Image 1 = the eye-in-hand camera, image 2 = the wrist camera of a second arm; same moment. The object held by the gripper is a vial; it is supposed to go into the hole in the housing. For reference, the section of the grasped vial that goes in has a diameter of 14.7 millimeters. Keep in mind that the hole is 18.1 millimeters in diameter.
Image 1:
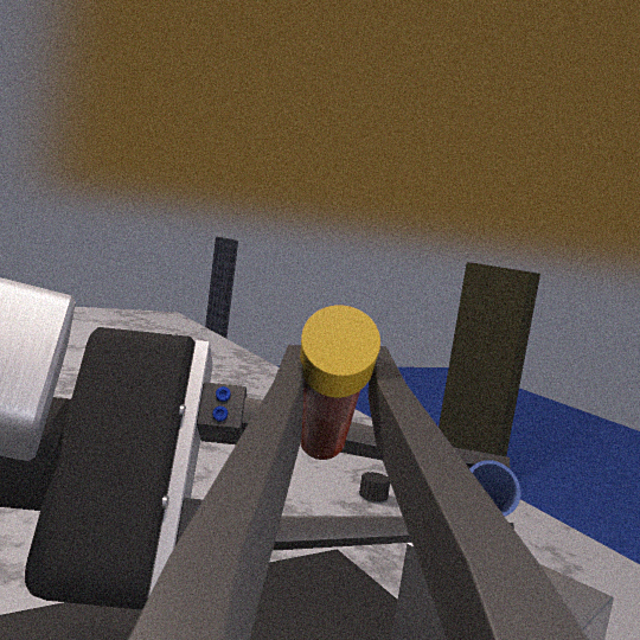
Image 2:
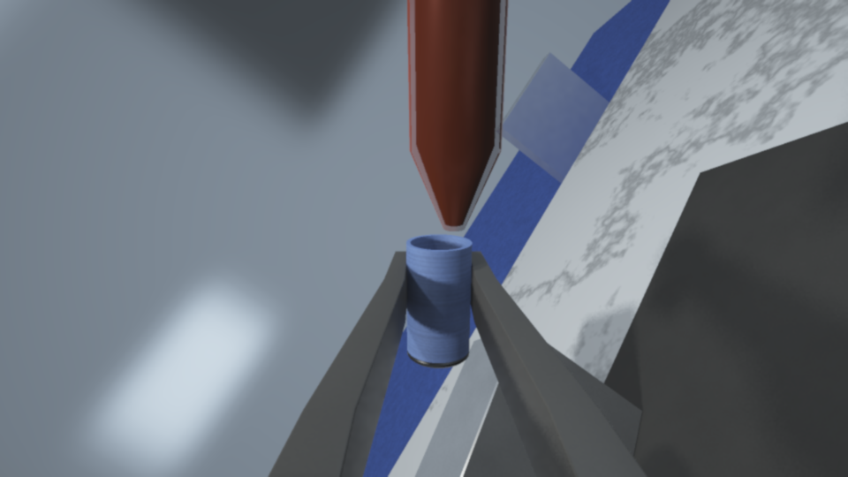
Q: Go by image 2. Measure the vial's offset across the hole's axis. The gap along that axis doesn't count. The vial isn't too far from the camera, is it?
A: No, it isn't.
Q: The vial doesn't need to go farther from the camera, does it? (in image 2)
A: Yes, it does.
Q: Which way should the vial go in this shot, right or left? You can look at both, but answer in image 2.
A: It should go left.
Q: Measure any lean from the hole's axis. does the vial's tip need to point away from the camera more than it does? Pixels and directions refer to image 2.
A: no
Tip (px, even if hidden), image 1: [319, 450]
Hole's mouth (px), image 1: [493, 488]
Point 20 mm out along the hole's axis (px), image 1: [515, 473]
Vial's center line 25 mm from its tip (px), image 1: [324, 424]
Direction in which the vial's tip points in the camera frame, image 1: [-0.04, 0.49, 0.87]
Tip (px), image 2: [453, 228]
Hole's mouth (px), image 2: [439, 242]
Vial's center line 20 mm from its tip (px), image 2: [455, 106]
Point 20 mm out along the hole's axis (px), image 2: [439, 178]
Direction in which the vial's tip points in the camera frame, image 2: [0.01, 0.94, 0.33]
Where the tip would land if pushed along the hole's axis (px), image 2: [452, 337]
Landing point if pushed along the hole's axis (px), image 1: [311, 467]
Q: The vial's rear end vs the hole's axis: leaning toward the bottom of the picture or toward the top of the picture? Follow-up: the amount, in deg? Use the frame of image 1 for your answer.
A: 1° up
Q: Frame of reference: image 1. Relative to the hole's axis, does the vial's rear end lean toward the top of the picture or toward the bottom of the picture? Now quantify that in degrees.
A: 1° up
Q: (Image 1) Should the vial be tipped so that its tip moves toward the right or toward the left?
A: Its tip should move toward the left.
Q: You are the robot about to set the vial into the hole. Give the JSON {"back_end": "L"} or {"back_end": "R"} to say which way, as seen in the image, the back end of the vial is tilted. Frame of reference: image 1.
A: {"back_end": "L"}
